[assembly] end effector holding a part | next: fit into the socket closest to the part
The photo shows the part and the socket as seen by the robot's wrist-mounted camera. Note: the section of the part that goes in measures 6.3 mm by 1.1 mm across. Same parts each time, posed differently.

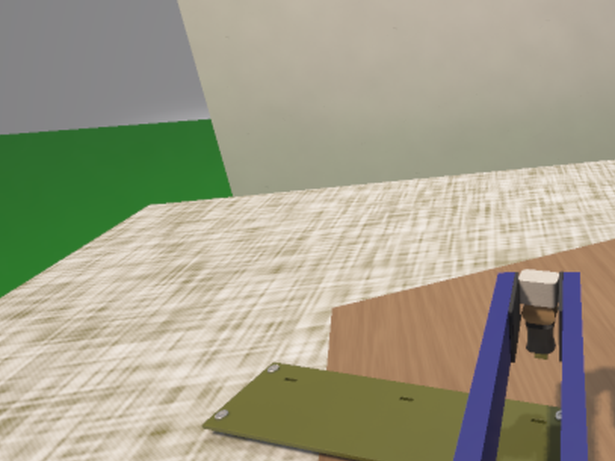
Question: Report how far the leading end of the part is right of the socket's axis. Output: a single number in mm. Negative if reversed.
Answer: +3

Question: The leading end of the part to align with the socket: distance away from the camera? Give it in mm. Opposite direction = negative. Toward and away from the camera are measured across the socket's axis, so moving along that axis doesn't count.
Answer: -9

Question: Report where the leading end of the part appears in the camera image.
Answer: (541, 358)

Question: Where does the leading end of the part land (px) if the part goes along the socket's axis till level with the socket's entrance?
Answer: (545, 403)

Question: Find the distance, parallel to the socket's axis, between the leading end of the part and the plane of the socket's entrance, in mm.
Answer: 25 mm

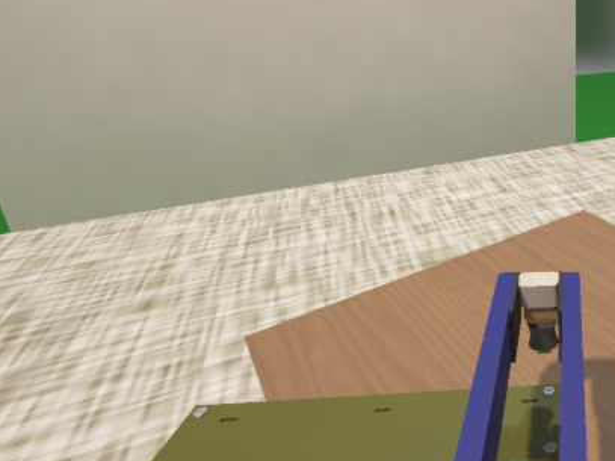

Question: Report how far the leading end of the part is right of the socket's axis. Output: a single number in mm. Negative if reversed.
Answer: +7

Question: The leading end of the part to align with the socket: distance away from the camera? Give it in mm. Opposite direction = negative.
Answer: -3

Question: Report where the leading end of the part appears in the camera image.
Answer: (544, 352)

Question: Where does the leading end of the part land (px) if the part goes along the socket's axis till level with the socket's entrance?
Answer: (545, 394)

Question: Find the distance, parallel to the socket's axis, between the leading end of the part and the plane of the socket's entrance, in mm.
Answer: 23 mm

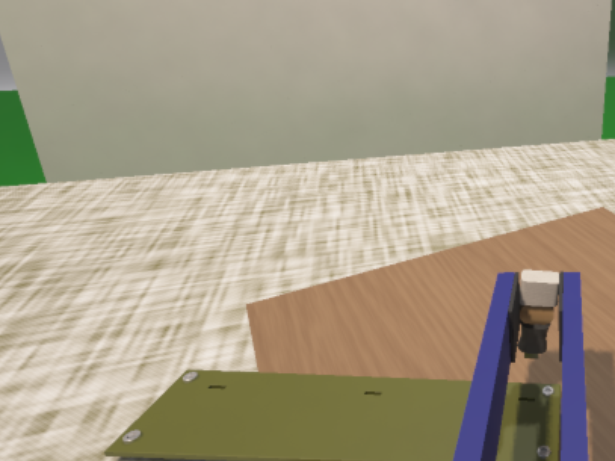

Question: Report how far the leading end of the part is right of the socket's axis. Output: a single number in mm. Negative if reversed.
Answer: +1

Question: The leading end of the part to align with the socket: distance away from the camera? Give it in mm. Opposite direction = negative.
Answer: -10

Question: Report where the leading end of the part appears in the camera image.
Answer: (531, 357)

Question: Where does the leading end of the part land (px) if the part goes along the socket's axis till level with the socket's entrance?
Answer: (530, 380)

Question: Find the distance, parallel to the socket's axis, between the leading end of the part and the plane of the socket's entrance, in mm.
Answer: 12 mm

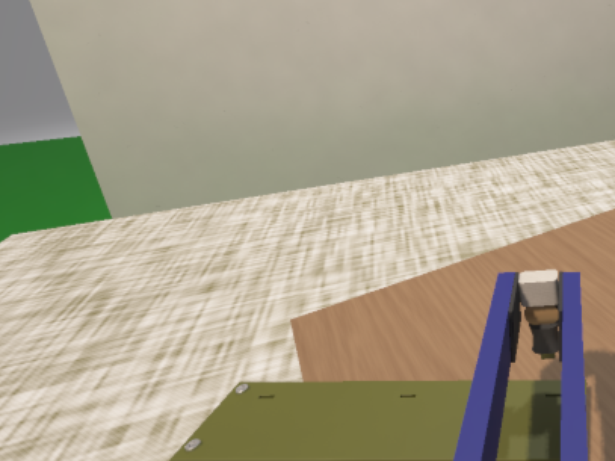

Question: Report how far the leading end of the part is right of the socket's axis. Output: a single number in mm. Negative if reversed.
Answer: -1

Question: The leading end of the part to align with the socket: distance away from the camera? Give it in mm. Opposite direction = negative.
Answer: -5

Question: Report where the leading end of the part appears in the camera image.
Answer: (548, 358)

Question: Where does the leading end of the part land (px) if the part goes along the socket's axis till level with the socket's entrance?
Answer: (550, 387)

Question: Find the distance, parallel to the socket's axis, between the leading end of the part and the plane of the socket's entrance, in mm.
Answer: 16 mm

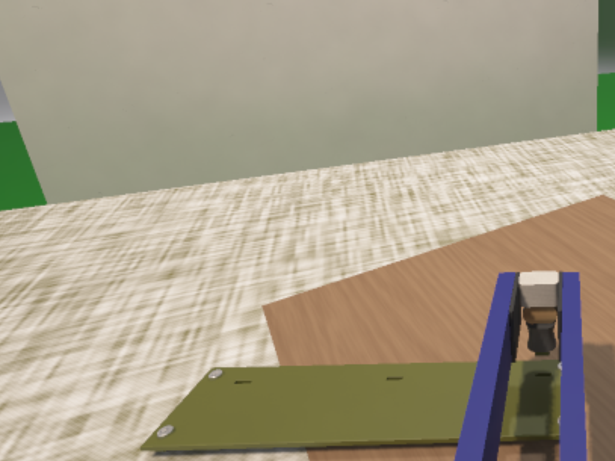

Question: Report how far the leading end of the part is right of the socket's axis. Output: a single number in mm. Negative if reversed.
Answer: 0

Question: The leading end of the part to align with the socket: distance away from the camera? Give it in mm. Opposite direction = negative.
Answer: -3

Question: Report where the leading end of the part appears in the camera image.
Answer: (542, 354)

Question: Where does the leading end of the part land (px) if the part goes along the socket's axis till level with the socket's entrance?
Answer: (542, 369)

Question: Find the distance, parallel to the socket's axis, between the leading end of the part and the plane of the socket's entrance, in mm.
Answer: 8 mm

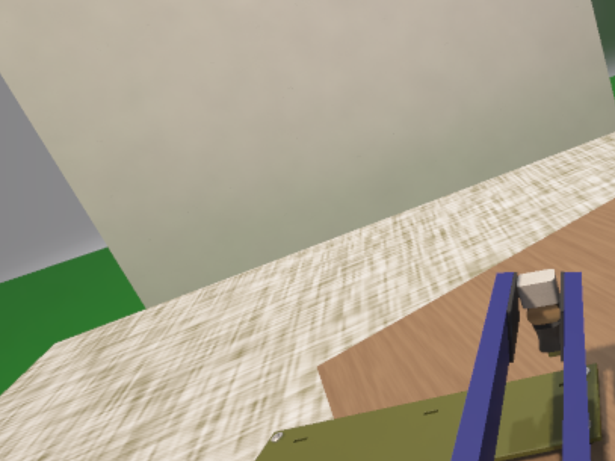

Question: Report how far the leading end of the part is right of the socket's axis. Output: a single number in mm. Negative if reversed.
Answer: 0

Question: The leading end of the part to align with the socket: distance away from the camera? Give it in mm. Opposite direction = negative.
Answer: +1

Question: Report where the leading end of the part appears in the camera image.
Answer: (556, 355)

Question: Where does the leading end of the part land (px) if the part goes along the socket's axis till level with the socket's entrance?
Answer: (566, 386)

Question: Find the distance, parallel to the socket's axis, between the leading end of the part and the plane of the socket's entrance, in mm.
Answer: 17 mm
